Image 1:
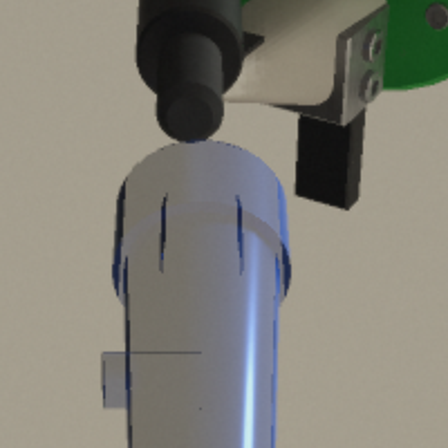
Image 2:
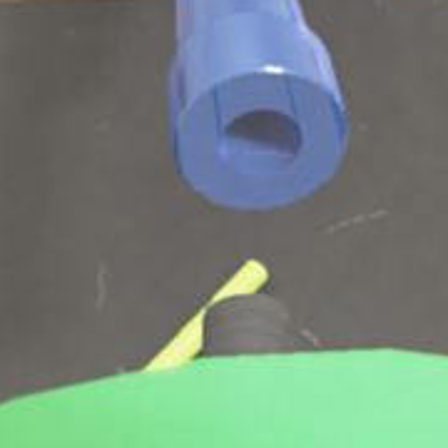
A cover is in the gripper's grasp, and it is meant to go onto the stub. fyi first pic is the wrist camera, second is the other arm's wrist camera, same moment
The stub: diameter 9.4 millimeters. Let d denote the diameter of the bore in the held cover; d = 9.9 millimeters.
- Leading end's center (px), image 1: [201, 210]
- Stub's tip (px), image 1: [189, 117]
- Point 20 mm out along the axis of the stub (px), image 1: [189, 191]
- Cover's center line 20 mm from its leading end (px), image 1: [201, 313]
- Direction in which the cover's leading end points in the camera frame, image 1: [0.00, -0.65, 0.76]
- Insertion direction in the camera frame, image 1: [-0.01, -0.59, 0.81]
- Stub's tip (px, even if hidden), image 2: [246, 315]
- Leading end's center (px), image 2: [261, 143]
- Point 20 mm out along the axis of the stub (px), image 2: [243, 194]
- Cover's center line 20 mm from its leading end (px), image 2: [244, 53]
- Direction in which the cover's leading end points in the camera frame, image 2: [0.07, 0.63, -0.78]
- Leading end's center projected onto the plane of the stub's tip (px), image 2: [267, 306]
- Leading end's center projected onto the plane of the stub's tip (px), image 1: [200, 104]

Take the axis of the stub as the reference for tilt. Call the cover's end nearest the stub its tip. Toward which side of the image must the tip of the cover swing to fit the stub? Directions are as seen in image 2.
Left

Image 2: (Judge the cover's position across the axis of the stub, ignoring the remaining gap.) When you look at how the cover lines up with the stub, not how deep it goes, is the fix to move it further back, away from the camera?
Yes

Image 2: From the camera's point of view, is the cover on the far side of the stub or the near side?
The near side

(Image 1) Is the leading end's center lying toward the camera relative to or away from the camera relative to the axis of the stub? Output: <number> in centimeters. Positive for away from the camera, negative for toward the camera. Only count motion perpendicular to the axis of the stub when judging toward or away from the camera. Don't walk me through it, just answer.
-0.21

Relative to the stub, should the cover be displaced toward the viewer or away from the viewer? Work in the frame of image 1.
Away from the viewer
